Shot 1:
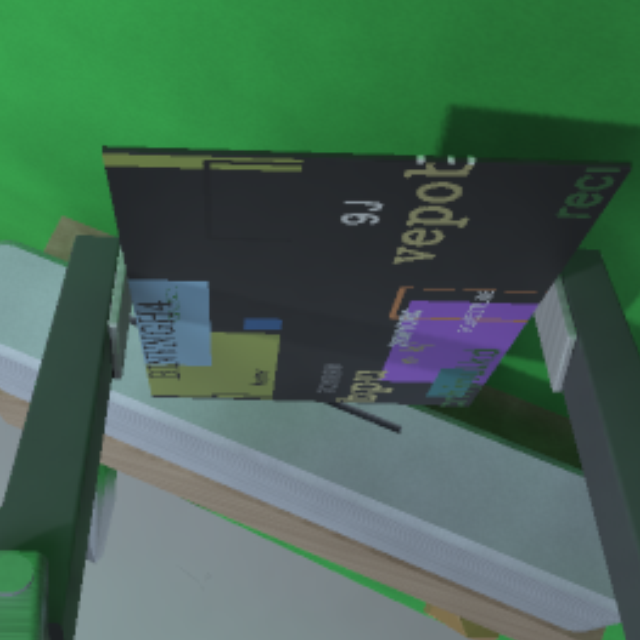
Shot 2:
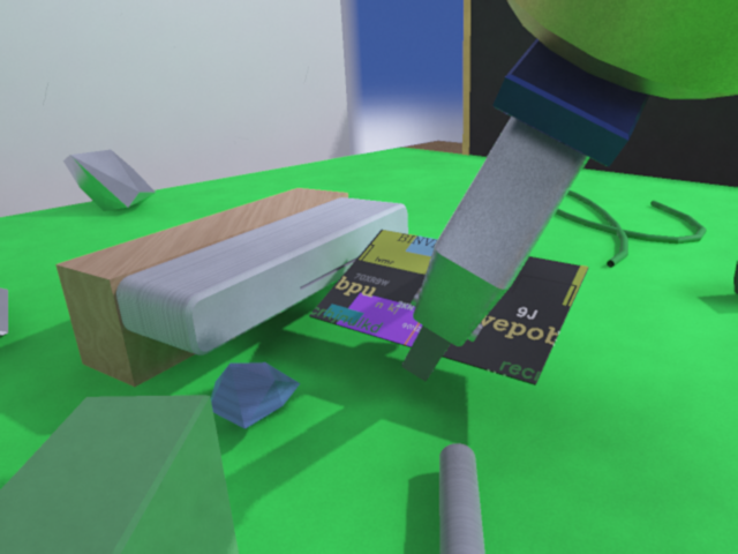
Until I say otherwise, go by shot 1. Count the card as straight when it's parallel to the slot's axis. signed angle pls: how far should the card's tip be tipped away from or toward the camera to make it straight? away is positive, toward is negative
+2°
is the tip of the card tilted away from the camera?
no
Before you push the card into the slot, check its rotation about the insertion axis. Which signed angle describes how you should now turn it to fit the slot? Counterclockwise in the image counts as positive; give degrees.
-22°
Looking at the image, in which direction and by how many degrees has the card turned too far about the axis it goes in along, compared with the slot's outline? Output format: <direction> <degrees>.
counterclockwise 22
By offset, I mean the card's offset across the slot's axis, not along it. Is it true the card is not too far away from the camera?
Yes
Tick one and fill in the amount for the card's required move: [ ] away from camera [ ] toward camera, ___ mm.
Away from camera, 7 mm
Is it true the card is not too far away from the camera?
Yes
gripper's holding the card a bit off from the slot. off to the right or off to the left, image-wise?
to the right
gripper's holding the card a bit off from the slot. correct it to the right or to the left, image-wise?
to the left
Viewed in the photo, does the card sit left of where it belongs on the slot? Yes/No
No
